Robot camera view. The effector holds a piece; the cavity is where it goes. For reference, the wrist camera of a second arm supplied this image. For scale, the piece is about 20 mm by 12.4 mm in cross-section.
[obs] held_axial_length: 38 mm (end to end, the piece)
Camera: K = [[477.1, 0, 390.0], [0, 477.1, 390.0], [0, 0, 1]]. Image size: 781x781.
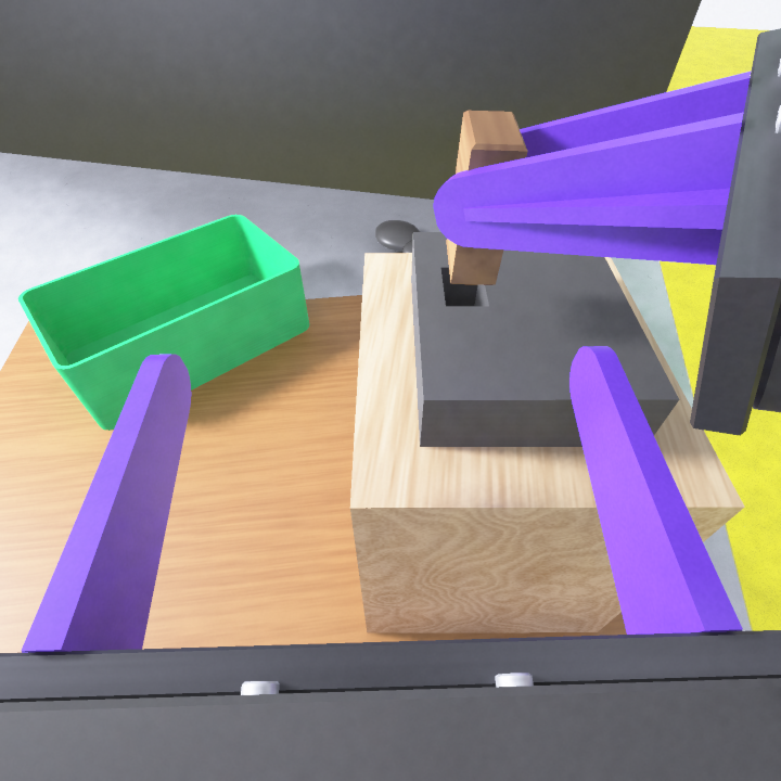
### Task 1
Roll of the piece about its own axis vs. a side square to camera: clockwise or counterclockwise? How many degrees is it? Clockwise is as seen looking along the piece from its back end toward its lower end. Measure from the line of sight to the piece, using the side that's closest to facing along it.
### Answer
Counterclockwise, 11°
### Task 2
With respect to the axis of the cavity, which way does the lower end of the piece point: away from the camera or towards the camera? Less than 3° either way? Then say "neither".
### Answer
neither
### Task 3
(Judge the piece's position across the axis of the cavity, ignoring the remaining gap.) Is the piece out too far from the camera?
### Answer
No
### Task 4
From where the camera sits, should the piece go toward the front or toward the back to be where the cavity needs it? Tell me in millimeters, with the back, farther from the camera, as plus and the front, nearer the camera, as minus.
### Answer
+13.7 mm
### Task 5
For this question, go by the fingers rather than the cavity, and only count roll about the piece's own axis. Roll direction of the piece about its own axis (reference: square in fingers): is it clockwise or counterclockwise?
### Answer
Counterclockwise
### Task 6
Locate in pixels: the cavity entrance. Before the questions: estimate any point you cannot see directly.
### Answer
(464, 286)
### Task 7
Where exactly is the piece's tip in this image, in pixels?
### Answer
(469, 265)
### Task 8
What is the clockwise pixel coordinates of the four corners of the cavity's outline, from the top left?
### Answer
(440, 267), (480, 267), (489, 306), (445, 306)
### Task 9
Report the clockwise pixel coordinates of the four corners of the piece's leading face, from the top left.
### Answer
(449, 246), (483, 247), (491, 285), (453, 284)
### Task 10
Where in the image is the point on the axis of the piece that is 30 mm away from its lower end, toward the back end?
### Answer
(488, 161)
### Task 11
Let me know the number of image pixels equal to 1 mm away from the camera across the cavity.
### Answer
1.8
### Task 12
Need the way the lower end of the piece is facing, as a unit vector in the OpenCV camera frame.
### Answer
[-0.03, 0.63, 0.77]
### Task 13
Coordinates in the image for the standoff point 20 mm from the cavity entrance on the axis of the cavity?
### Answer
(471, 232)
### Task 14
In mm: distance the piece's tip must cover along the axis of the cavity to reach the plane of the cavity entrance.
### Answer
17.5 mm
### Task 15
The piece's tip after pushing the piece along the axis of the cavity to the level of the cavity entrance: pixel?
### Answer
(462, 311)
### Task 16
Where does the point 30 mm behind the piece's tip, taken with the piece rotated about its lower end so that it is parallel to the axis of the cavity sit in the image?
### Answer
(484, 160)
